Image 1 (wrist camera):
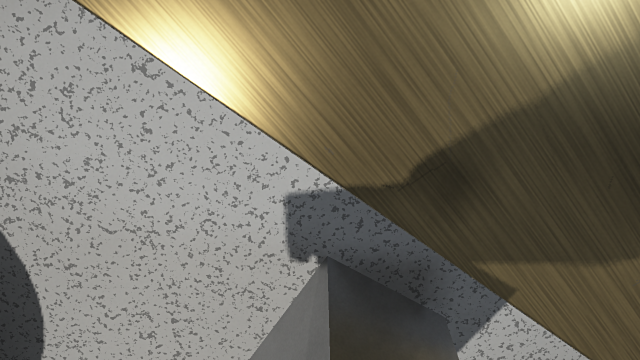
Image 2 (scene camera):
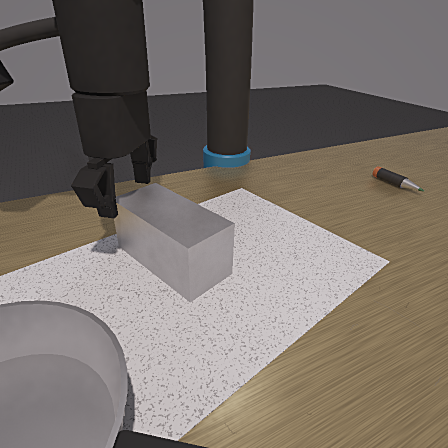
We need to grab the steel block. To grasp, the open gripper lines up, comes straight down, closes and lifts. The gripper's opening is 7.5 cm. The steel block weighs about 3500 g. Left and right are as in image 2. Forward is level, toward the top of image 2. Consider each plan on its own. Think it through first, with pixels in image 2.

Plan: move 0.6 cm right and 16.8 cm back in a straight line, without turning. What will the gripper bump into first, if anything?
Path of the gripper's tip: (127, 197) to (72, 311)
Height above the table: 5.4 cm to 5.4 cm
After 2.4 cm, a finger hits the steel block at (145, 186).
Answer: The steel block

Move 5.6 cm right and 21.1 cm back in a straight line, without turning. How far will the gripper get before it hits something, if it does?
Path of the gripper's tip: (127, 197) to (132, 371)
Height above the table: 5.4 cm to 5.4 cm
After 2.1 cm, a finger hits the steel block at (149, 185).
Answer: About 2.1 cm
